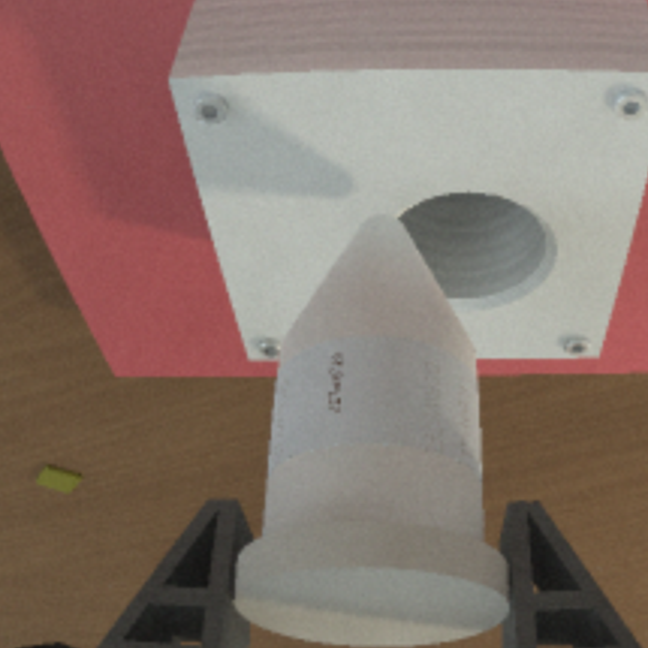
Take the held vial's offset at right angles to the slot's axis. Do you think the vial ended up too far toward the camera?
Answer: Yes
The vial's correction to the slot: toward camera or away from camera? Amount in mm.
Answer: Away from camera, 14.5 mm.
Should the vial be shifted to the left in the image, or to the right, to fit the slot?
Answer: It should be shifted to the right.
